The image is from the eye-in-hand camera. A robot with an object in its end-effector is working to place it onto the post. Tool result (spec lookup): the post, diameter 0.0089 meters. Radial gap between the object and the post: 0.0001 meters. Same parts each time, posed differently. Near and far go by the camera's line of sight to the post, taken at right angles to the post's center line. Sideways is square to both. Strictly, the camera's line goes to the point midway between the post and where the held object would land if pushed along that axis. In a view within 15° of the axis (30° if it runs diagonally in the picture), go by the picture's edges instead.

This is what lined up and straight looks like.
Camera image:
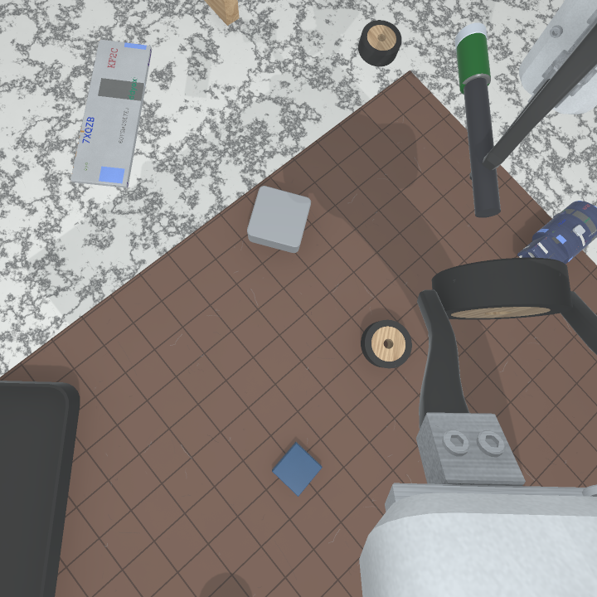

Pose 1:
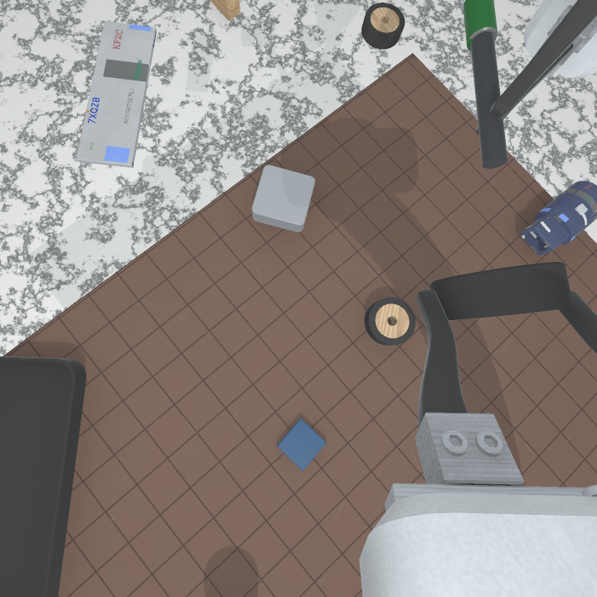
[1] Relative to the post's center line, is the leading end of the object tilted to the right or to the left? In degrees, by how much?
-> 3° left

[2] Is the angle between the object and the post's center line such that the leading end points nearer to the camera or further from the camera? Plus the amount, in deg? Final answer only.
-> 9° nearer

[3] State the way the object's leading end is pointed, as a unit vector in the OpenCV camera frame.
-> [-0.12, -0.99, 0.08]

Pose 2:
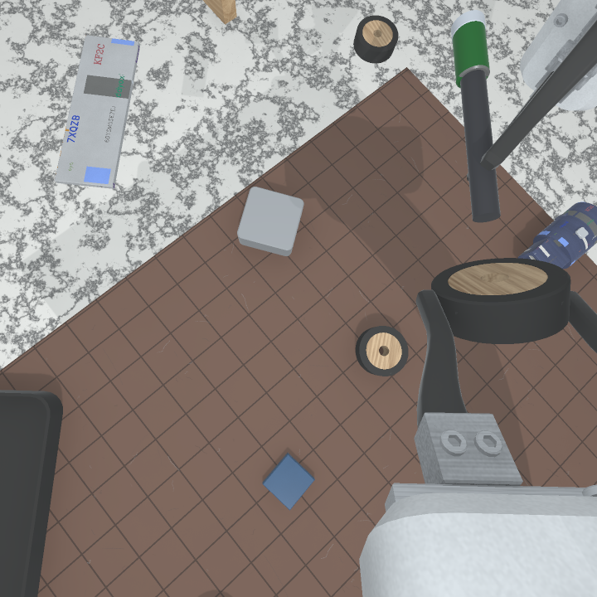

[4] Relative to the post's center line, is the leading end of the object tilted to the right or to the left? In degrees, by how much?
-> 3° right

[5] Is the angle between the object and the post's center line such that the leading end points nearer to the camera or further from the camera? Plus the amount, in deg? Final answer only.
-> 34° nearer

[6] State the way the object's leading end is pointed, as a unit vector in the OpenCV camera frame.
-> [-0.24, -0.91, -0.34]

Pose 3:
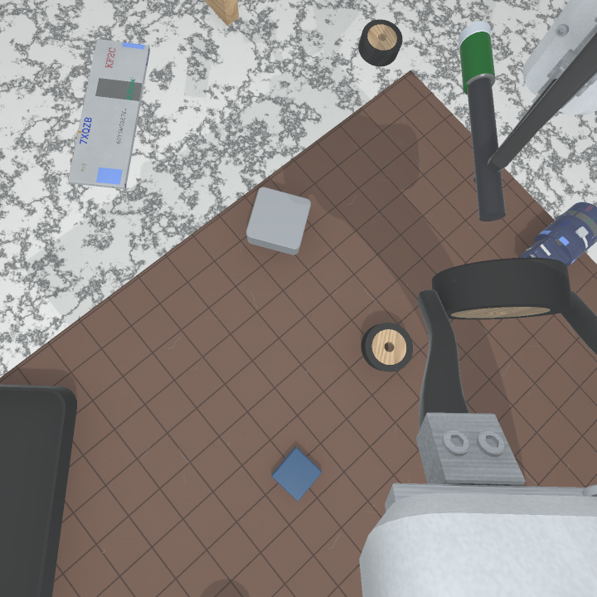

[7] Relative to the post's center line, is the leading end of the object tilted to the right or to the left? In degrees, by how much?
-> 0°

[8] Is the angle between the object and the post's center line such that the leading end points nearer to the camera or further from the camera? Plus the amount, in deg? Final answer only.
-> 0°

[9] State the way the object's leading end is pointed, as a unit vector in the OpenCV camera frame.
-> [0.01, -0.98, 0.18]

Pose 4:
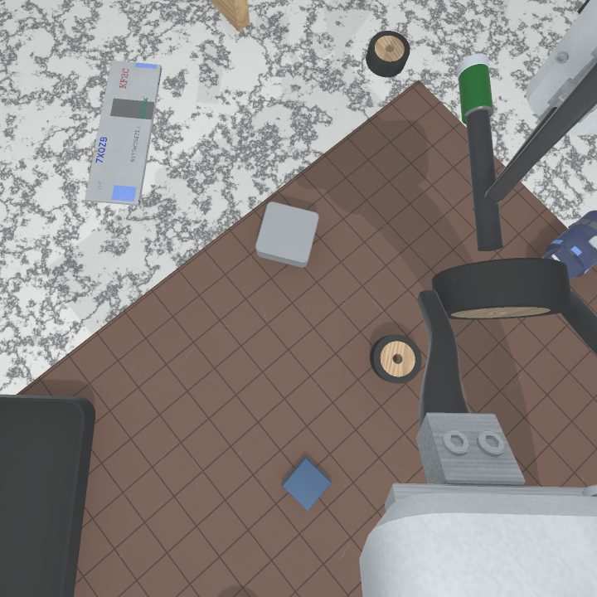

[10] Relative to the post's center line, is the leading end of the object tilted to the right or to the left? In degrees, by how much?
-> 0°

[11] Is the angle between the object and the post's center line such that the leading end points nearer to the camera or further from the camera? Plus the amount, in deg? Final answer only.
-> 0°

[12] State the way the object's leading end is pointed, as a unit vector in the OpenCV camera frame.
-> [0.01, -0.98, 0.18]
